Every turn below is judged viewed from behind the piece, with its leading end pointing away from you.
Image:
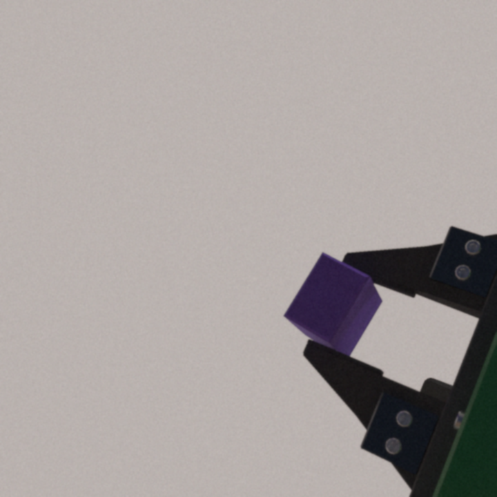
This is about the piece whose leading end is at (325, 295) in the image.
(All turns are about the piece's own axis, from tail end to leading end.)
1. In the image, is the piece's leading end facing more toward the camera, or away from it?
toward

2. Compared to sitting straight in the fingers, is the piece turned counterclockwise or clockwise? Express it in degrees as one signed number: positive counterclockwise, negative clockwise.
+8
